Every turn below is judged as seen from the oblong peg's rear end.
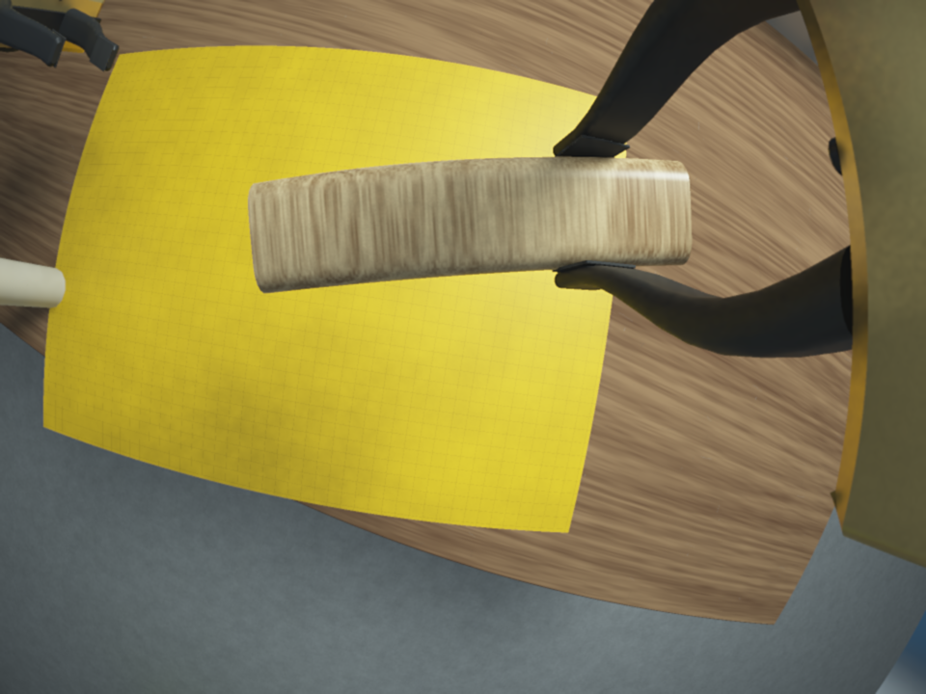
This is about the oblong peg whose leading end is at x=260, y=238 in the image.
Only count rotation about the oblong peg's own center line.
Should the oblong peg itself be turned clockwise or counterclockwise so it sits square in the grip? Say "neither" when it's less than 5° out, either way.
clockwise

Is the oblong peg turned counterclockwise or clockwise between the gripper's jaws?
counterclockwise
